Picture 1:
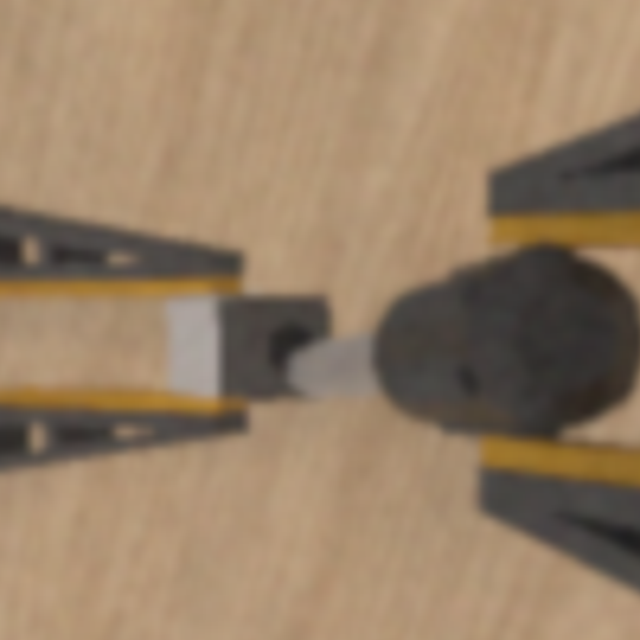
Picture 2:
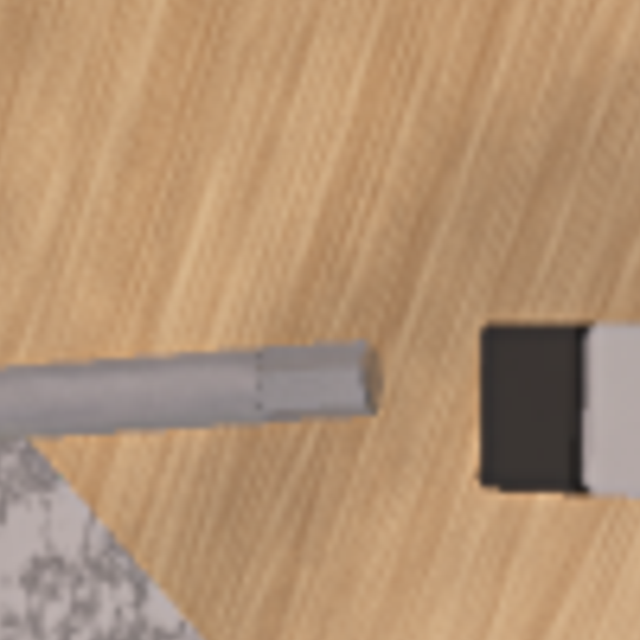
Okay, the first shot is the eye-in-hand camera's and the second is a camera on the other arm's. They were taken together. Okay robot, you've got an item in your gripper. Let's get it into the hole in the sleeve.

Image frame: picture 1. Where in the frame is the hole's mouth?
(291, 348)
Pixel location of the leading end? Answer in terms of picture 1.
(313, 371)
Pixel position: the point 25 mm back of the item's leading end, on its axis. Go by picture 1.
(346, 367)
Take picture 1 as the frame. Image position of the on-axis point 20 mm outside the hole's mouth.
(367, 354)
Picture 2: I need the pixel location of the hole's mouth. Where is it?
(517, 406)
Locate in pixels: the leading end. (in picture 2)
(375, 377)
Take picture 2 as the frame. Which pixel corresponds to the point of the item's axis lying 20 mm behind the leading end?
(165, 392)
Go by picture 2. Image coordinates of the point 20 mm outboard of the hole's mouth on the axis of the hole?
(330, 402)
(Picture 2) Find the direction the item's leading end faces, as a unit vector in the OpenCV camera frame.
[0.94, -0.07, -0.32]
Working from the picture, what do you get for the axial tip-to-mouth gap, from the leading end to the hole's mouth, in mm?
12.5
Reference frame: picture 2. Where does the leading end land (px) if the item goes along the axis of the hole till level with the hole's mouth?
(495, 379)
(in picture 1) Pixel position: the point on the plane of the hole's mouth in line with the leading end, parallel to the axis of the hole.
(268, 367)
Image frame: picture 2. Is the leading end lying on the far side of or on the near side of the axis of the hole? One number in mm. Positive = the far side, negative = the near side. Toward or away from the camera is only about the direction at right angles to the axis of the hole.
-3.7
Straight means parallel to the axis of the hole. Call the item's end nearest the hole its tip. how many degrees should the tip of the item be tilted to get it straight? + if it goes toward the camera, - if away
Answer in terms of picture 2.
+20°
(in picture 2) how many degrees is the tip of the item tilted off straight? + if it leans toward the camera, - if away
-20°
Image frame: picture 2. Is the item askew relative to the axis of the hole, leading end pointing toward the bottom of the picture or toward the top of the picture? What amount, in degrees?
5° up
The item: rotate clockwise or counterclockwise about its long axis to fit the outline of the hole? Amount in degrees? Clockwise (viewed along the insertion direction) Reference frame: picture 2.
Can't tell exactly from this view: probably between 10° counterclockwise and 44° counterclockwise. A closer look or another angle would help.
